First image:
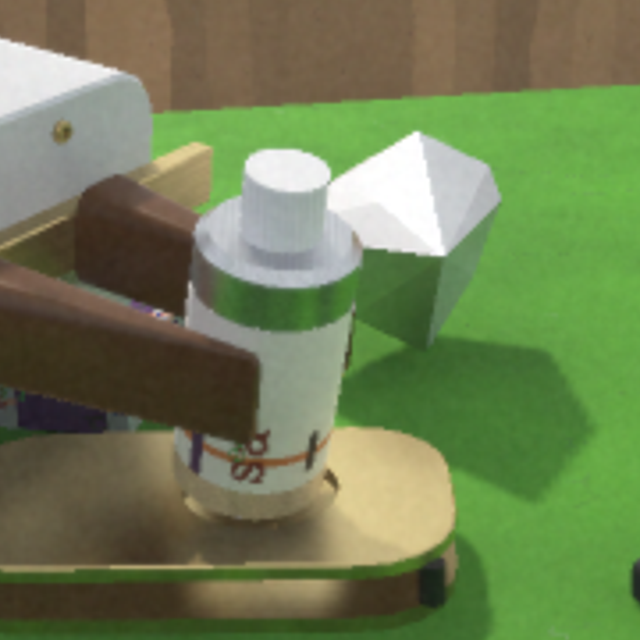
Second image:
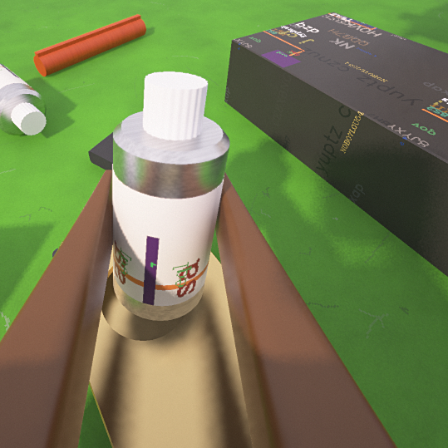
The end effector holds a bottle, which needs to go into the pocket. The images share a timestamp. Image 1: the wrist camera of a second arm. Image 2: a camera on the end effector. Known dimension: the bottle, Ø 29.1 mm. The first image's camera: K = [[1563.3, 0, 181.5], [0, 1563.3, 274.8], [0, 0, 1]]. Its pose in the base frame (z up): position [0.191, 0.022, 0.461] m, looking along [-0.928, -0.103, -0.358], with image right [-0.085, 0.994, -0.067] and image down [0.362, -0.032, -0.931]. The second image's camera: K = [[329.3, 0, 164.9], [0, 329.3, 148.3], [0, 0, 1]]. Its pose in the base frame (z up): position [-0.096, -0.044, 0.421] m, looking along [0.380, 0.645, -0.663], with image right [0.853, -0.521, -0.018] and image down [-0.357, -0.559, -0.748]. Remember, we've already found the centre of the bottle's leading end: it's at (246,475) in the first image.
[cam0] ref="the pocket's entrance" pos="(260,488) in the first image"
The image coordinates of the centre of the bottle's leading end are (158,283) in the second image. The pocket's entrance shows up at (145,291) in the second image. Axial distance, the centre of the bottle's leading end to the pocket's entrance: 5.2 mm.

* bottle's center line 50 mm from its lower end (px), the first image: (276,255)
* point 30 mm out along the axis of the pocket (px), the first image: (253,347)
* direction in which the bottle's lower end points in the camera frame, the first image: [-0.08, 0.83, 0.55]
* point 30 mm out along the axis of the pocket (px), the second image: (139,240)
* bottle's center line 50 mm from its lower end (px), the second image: (170,146)
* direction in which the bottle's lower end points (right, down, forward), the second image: [-0.07, 0.89, 0.46]
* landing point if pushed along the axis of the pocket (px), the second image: (158,290)
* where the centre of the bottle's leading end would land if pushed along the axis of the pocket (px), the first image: (248,498)
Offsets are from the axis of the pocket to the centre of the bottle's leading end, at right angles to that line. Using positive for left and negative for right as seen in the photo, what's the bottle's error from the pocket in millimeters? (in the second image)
-4.5 mm
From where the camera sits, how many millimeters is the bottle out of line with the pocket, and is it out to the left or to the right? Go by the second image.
4.5 mm, to the right
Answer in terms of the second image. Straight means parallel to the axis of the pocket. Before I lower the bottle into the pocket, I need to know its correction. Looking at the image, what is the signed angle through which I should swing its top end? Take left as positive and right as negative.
7°
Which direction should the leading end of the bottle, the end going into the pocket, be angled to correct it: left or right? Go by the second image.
right
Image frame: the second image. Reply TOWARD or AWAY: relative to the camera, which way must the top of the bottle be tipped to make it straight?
TOWARD
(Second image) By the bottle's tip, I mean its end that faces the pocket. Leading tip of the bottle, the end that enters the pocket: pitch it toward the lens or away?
Away
